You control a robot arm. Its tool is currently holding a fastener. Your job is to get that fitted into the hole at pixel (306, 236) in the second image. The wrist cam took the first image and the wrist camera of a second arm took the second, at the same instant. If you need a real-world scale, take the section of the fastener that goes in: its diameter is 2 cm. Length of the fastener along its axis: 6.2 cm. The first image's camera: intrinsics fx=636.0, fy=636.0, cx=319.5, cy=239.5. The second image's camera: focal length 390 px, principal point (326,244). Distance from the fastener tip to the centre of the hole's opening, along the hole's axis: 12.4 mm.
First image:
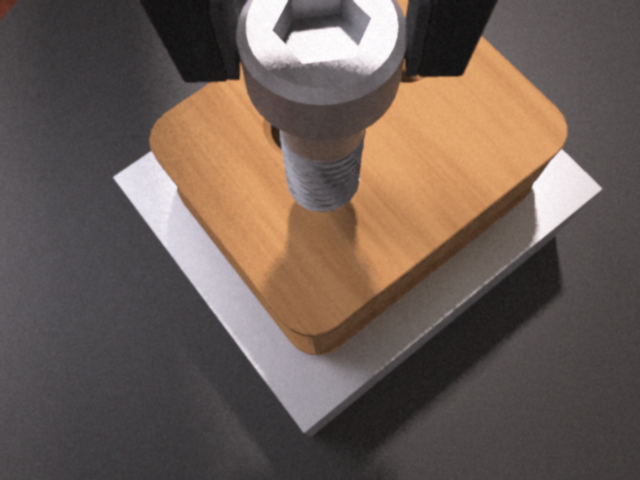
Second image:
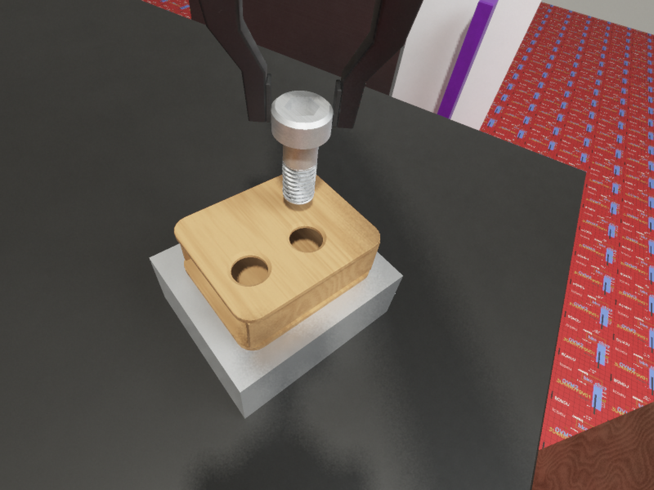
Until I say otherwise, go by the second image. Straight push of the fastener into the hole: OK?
Not yet. Swing the fastener's rear end 3° farther from the camera, pivoting on its tip. Shift the fastener 7.1 mm right and 23.7 mm closer to the camera. Then guide it straight in.
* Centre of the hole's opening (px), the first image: (304,123)
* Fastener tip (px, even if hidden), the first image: (322,180)
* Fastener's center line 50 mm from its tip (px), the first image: (322,65)
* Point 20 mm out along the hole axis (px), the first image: (300,86)
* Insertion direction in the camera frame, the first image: [0.03, 0.32, 0.95]
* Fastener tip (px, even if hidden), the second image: (298,193)
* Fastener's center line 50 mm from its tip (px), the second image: (301,126)
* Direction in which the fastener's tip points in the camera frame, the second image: [-0.09, 0.59, 0.80]
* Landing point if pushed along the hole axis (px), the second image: (297,207)
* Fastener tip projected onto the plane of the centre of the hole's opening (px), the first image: (323,197)

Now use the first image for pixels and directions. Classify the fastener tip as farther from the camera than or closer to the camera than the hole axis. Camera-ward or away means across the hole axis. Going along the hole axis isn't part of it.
Closer
